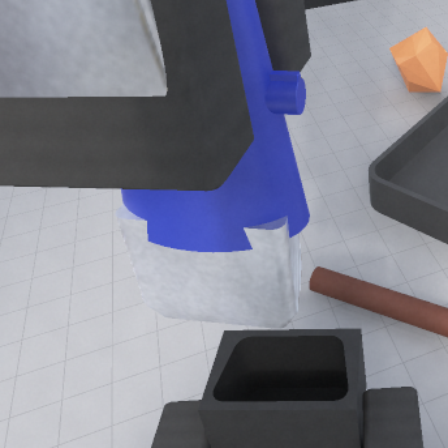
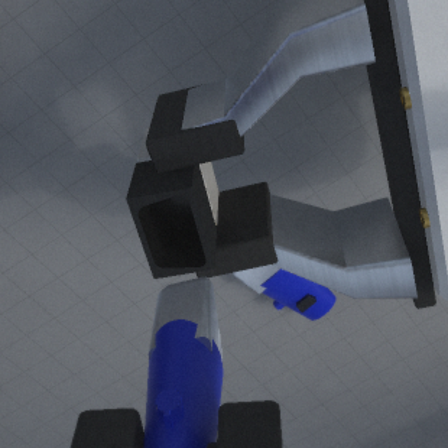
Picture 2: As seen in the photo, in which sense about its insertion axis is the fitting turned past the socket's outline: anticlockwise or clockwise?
clockwise
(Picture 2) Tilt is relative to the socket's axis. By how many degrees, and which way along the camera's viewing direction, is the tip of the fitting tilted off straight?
2.3° away from the camera
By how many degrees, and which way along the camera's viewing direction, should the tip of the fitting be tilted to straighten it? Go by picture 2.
2.3° toward the camera
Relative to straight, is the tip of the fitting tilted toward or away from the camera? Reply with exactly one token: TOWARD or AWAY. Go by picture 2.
AWAY
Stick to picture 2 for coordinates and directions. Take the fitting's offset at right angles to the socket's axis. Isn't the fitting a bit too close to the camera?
No
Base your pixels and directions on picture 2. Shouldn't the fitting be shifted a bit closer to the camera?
Yes
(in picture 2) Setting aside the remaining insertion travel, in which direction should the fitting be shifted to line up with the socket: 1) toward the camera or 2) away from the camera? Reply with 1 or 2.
1
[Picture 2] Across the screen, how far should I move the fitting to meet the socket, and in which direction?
6.0 mm to the left
